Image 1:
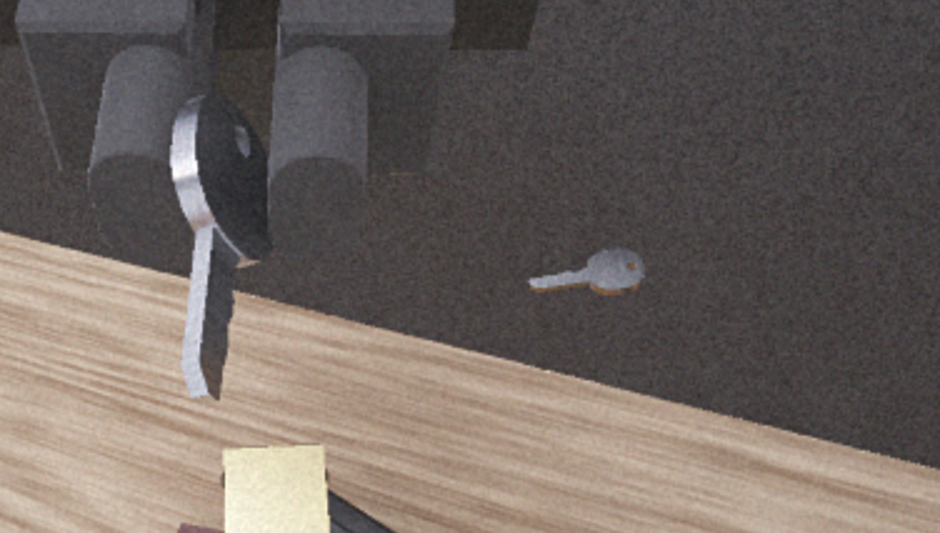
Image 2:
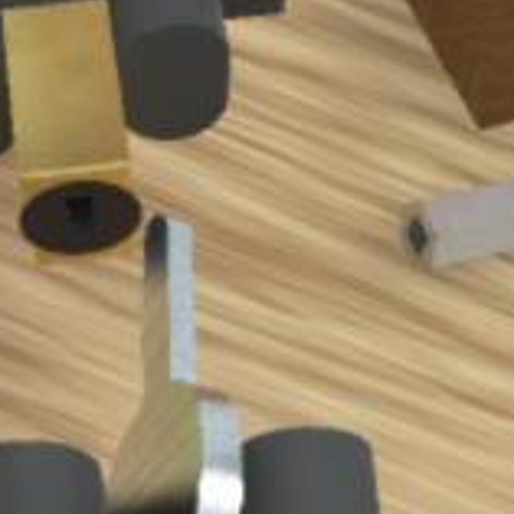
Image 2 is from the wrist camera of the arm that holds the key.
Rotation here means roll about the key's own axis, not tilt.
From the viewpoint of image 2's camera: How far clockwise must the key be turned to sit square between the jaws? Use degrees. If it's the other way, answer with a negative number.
-27.4
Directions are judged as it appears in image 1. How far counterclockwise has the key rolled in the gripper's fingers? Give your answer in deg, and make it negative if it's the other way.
+27.4
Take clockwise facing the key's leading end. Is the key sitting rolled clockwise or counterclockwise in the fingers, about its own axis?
counterclockwise
